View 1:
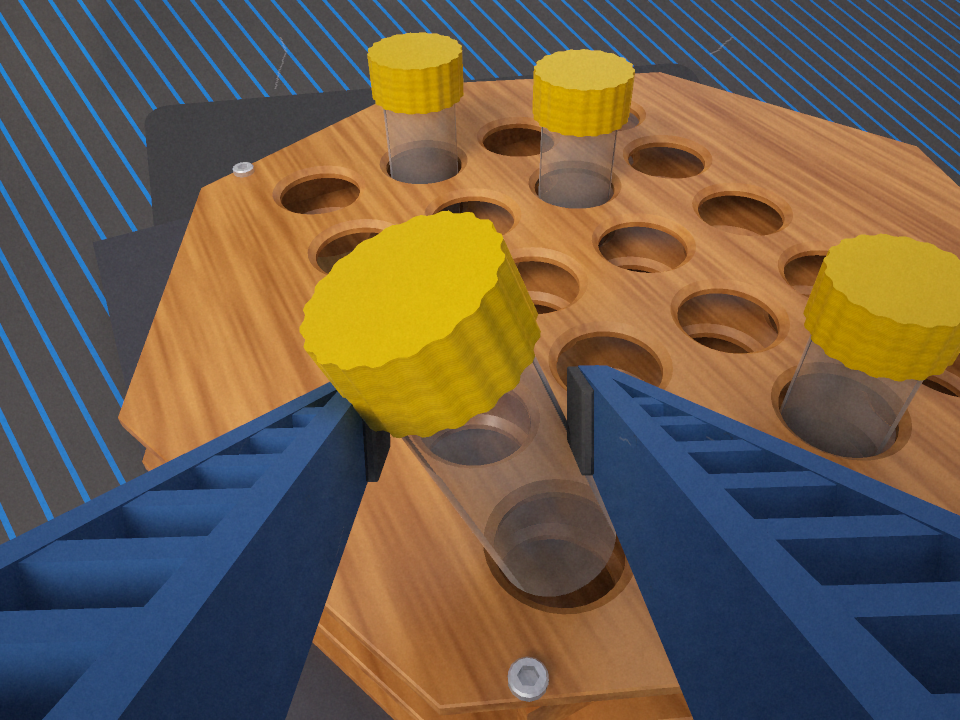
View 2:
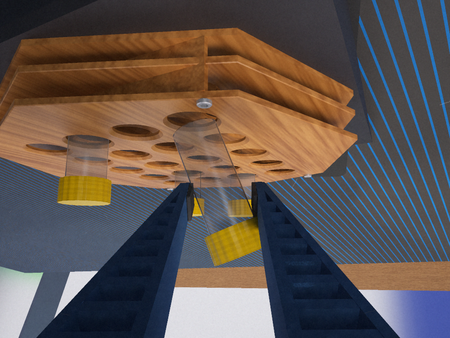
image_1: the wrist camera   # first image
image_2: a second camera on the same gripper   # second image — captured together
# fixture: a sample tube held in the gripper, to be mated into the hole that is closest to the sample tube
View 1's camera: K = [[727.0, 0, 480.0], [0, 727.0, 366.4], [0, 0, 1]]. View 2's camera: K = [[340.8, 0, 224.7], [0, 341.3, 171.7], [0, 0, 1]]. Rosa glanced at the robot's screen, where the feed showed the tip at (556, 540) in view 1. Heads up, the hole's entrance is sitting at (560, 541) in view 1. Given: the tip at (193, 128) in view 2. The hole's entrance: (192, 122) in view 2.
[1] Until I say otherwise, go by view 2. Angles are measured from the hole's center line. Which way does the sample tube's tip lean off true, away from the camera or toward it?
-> Away

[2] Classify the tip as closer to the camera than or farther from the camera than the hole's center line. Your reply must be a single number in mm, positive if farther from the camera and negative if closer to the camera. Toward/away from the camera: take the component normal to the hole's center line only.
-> -2.2

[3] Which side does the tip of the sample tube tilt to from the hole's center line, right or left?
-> Left

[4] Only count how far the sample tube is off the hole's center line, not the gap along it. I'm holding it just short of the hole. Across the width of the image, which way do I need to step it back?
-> To the left.

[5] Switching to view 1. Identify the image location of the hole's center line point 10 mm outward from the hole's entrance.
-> (563, 511)

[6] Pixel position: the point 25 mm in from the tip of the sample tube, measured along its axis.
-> (509, 464)

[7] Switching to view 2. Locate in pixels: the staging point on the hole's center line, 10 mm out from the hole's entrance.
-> (192, 141)

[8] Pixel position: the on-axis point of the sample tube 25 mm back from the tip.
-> (212, 174)

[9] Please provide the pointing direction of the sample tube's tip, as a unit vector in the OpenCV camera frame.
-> [-0.37, -0.91, 0.19]

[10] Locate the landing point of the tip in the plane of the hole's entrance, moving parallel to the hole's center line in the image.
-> (193, 121)

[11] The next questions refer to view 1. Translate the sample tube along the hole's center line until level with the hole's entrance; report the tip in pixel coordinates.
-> (555, 551)
